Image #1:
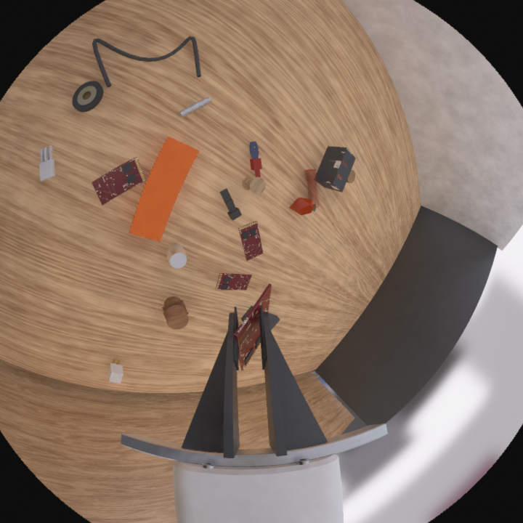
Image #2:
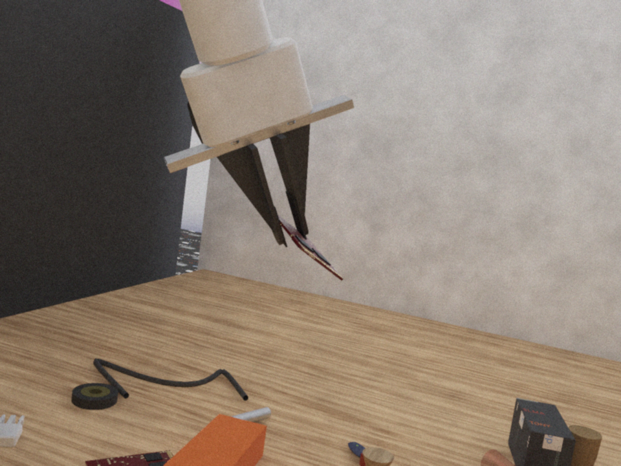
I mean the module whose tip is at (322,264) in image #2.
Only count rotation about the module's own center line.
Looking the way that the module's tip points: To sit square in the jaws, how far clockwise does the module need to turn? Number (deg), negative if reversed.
-32.0

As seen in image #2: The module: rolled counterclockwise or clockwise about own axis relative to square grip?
counterclockwise
